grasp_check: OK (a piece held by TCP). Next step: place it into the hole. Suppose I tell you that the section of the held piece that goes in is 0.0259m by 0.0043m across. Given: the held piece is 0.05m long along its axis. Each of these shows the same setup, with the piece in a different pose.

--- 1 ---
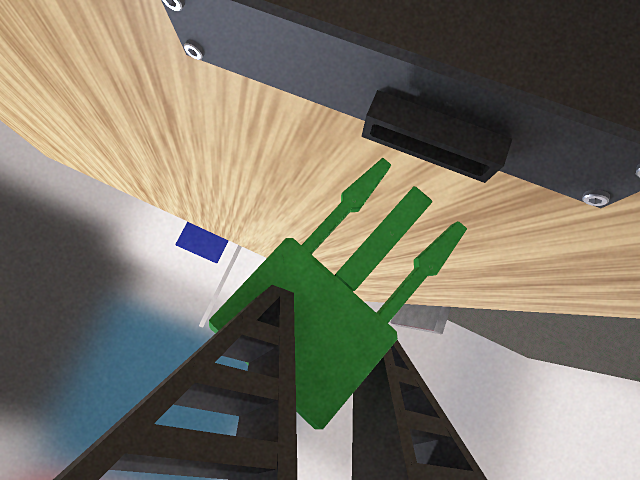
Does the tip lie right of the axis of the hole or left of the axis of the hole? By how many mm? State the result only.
right, 2 mm

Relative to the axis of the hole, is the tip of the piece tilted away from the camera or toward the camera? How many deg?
toward, 0.3°

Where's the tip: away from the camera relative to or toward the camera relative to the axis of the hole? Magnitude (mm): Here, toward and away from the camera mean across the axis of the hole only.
away, 1 mm

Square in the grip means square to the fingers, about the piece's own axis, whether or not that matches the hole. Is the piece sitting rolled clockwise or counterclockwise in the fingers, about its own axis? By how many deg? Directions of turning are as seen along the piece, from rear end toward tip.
counterclockwise, 32.6°

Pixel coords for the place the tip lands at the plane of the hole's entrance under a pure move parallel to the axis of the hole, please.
(435, 156)

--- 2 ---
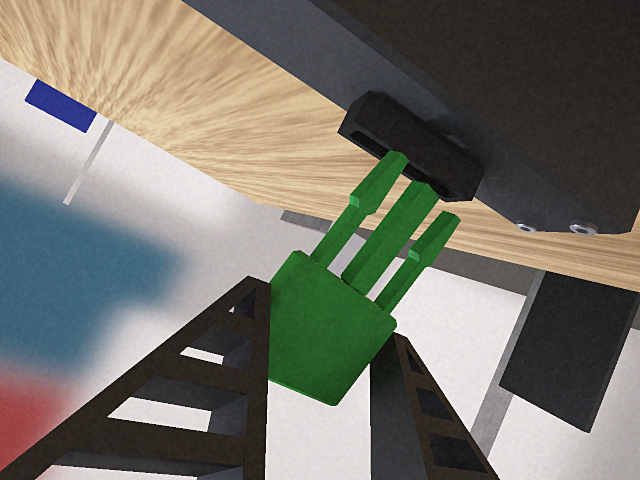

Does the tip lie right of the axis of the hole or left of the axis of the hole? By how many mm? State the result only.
right, 6 mm

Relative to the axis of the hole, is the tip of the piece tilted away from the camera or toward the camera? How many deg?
toward, 3.2°

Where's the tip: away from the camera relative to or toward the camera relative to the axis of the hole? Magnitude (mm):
away, 1 mm

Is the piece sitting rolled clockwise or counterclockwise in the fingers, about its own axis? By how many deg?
clockwise, 3.0°

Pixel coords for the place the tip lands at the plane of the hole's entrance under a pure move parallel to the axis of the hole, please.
(431, 179)

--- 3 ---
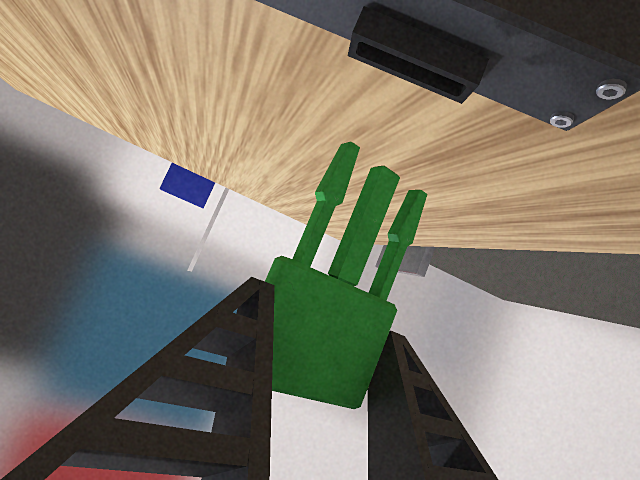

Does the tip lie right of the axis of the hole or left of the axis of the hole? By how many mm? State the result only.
right, 4 mm

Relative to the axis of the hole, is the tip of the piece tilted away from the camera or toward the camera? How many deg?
0.0°

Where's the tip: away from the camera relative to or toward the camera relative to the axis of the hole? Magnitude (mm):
toward, 2 mm

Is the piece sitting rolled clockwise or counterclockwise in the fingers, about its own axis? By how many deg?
0.0°

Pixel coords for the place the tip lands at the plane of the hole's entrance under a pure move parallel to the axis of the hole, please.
(427, 69)

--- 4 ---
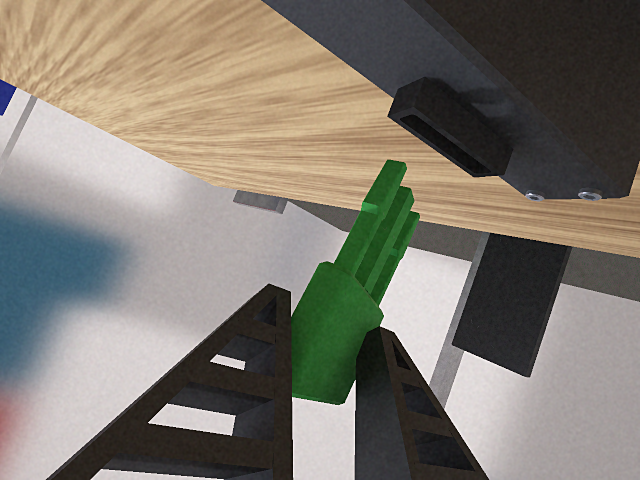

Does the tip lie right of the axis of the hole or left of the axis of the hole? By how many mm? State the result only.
left, 5 mm

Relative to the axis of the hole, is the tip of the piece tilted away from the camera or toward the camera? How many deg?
away, 10.4°

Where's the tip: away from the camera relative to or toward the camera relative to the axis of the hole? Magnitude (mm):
away, 3 mm

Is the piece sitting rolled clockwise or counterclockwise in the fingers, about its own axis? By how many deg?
clockwise, 31.3°

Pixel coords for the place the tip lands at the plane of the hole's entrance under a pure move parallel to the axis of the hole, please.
(422, 144)

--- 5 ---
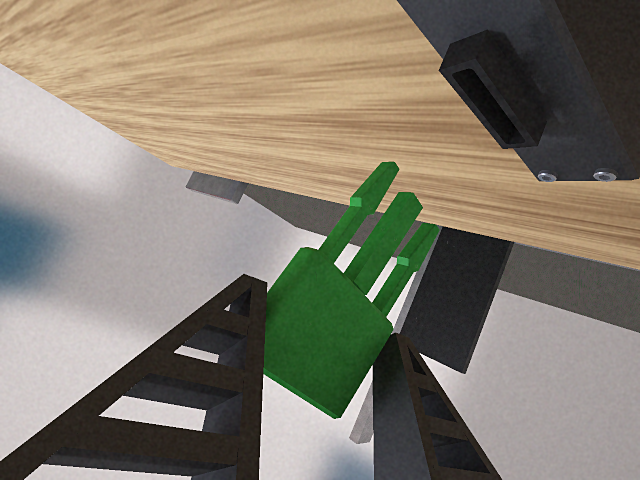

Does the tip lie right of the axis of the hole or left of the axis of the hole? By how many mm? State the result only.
left, 9 mm

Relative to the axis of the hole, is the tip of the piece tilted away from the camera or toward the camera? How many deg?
away, 11.5°

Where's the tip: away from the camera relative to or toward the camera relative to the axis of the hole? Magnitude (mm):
away, 5 mm

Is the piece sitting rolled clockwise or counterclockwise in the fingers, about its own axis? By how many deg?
clockwise, 7.4°

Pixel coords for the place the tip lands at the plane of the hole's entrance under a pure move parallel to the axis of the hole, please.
(448, 111)

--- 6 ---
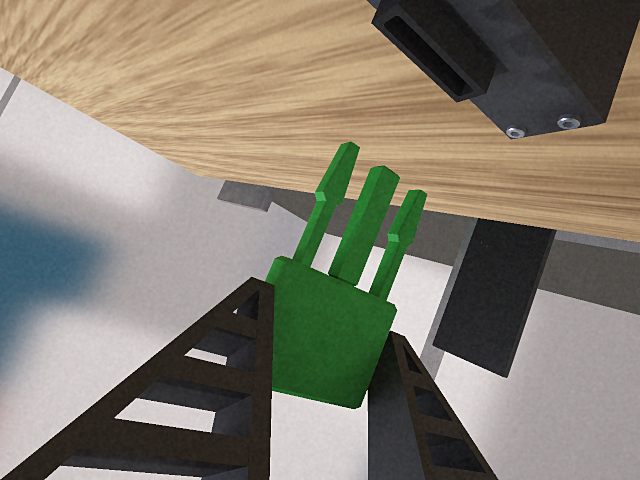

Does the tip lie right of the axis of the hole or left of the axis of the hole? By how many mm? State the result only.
0 mm

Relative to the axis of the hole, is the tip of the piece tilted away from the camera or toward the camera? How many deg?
0.0°

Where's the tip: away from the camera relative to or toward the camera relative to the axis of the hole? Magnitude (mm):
0 mm

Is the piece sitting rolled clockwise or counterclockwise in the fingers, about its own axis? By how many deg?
0.0°

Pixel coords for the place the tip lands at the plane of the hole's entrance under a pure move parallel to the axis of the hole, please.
(430, 59)

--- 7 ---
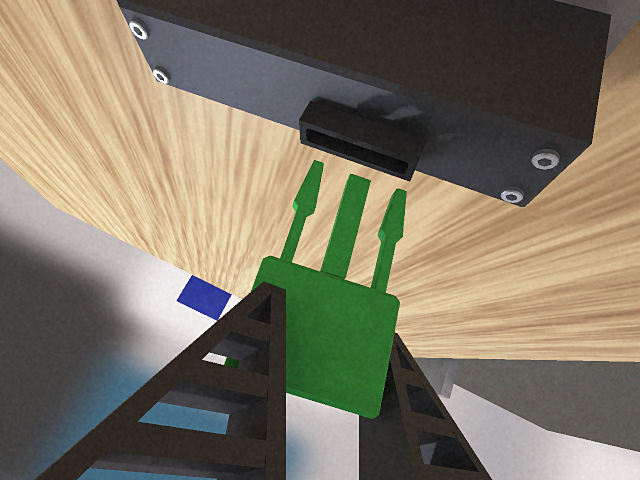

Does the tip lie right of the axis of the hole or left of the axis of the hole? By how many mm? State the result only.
right, 4 mm

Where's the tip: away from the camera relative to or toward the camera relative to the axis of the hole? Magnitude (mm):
0 mm

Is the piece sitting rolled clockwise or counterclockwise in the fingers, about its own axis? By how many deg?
counterclockwise, 26.0°

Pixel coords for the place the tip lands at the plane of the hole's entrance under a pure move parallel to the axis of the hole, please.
(368, 158)
